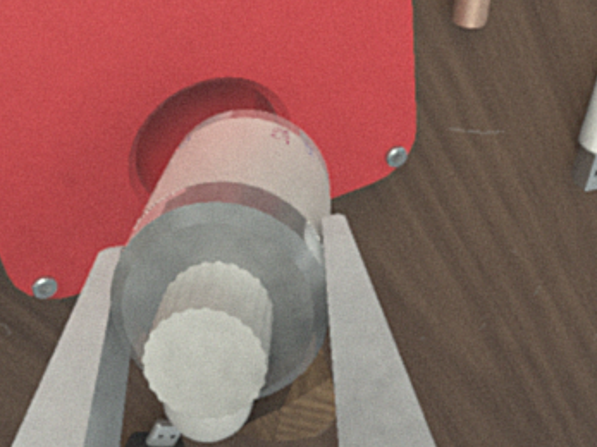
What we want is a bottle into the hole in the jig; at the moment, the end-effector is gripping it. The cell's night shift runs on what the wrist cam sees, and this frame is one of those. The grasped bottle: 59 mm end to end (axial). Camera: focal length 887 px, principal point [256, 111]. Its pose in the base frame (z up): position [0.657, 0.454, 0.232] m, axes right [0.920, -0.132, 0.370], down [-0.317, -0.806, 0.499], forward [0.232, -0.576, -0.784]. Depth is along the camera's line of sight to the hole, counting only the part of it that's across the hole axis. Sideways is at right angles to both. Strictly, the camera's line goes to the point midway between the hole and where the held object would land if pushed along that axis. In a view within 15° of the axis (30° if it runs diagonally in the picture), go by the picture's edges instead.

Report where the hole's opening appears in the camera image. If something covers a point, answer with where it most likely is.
[212, 153]

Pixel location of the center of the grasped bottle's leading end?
[249, 184]

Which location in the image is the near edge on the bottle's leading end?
[221, 122]

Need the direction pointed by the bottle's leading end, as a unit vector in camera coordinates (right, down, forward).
[0.08, -0.27, 0.96]

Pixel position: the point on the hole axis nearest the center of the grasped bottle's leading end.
[246, 207]

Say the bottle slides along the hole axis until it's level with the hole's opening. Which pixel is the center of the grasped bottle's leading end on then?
[215, 131]

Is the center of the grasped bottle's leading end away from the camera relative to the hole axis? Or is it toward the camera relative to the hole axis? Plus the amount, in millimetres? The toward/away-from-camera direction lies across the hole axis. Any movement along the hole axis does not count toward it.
4 mm toward

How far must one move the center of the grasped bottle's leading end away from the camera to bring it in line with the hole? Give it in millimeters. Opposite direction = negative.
4

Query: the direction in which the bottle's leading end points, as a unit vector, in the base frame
[0.38, -0.35, -0.86]

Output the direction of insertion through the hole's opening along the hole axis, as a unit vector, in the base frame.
[0.00, 0.00, -1.00]

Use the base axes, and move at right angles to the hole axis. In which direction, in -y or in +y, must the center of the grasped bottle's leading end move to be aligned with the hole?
-y

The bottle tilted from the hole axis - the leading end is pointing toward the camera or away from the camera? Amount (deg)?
27° away

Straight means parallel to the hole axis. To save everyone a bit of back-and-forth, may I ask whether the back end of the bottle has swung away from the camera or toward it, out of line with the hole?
Toward

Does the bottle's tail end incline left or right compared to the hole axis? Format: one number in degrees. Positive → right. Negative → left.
-15

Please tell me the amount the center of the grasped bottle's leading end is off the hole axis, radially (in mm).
5
